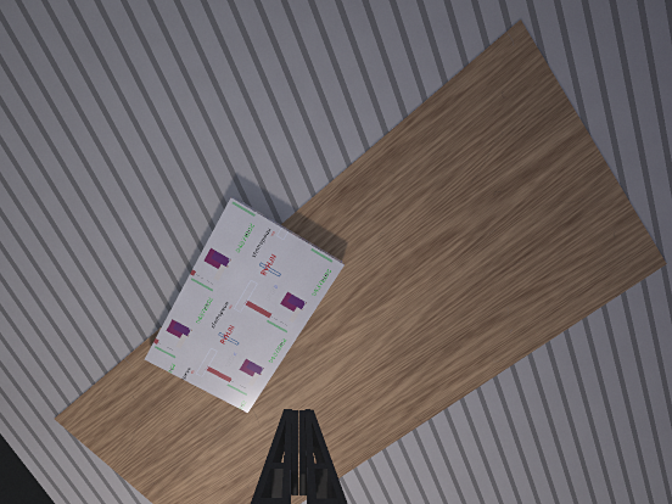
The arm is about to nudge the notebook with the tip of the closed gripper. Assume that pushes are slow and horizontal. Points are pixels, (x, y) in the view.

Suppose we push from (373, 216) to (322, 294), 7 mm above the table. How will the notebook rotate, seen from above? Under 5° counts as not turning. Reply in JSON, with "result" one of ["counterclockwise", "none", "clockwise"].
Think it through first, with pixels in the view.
In the view, it goes mostly down.
The center of mass is at (241, 311).
The push's line passes right of the center of mass.
Pushing down, right of the center of mass, turns it clockwise.
Answer: {"result": "clockwise"}
